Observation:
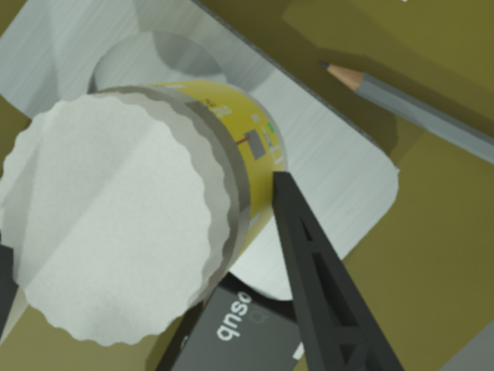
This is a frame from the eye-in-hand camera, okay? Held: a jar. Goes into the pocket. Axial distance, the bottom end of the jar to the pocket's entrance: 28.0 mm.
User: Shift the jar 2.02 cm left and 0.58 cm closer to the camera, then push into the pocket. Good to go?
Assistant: No. Swing the jar's rear end 19.7° right and 8.5° farther from the camera, pivoting on its leading end. Then make that move, and guide it straight in.
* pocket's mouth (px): [157, 102]
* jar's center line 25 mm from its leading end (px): [177, 176]
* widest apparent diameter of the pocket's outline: 144 px
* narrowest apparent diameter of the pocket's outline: 138 px
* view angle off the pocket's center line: 17.8°
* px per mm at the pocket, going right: 2.8
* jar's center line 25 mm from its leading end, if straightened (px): [206, 198]
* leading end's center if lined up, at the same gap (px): [147, 129]
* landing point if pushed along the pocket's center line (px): [210, 130]
